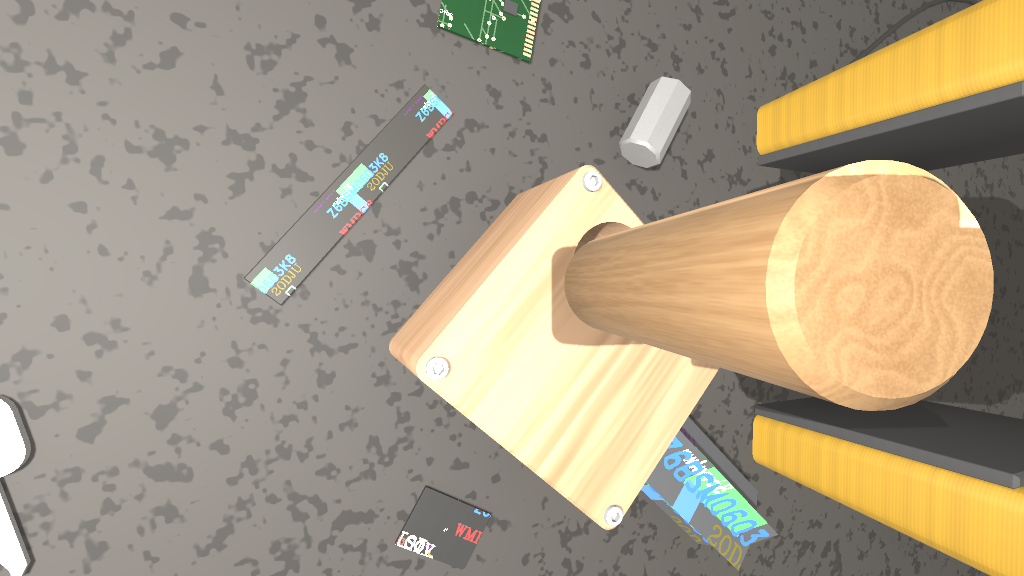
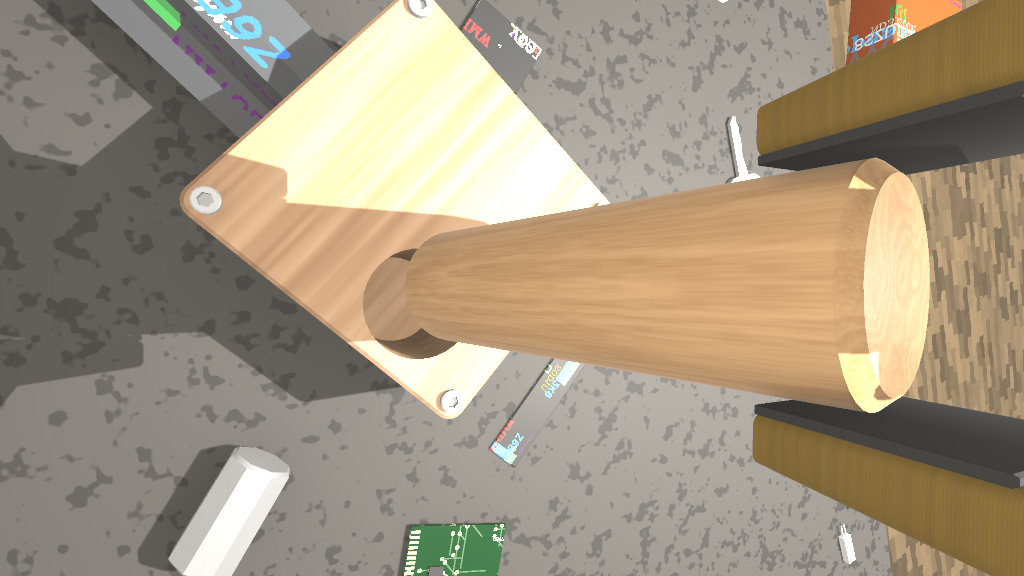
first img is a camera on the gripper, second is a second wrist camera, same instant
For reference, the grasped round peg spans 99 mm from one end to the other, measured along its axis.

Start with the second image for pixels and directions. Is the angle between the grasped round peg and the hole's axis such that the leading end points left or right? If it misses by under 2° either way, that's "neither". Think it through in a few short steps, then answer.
Leading end at (451, 286)
50 mm back along its center line: (584, 286)
If it were straight, that would be at (527, 287)
The difference has a component of 61.1 px right
At about 4.71 px/mm, that's 61.1 / 4.71 = 13.0 mm
Its rear end leans asin(13.0 / 50) = 15° that way, so its leading end points left
=> Left

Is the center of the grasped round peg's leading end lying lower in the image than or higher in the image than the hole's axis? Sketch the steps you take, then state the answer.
Leading end at (451, 286), hole at (420, 303)
Gap along the axis ≈ 7.5 mm
Pushed straight in, it lands at (444, 286)
Its miss has a component of 17.6 px up in the image
Scale that way ≈ 3.48 px/mm
Offset = 17.6 / 3.48 = 5.1 mm
=> Higher

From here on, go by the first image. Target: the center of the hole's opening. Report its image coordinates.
(613, 268)

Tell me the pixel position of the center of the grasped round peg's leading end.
(608, 283)

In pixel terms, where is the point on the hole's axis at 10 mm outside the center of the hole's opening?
(631, 267)

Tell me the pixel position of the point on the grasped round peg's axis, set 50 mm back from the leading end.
(685, 284)

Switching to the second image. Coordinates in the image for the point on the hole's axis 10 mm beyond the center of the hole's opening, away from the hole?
(428, 305)

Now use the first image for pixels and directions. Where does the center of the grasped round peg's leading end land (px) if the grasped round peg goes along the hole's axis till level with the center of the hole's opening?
(595, 283)

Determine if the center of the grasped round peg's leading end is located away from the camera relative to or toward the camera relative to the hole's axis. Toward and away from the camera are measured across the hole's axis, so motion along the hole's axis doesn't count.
Toward

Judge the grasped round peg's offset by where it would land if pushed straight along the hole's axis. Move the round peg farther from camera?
Yes
